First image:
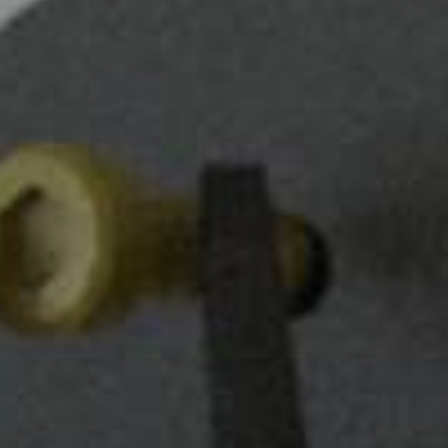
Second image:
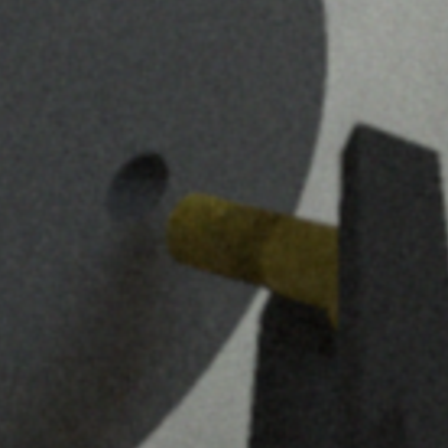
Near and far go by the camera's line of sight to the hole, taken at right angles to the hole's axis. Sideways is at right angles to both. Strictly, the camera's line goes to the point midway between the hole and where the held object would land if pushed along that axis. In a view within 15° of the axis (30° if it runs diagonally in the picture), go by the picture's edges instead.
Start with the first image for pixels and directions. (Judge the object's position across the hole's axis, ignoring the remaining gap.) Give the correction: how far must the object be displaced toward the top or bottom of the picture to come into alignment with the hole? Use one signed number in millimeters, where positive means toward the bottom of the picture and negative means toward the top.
+1 mm
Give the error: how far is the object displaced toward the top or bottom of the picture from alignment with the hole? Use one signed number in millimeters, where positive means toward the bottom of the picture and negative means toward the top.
-1 mm
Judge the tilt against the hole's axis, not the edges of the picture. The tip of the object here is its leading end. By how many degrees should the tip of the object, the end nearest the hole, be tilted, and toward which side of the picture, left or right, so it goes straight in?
18° to the left
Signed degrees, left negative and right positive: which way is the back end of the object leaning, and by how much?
-18°
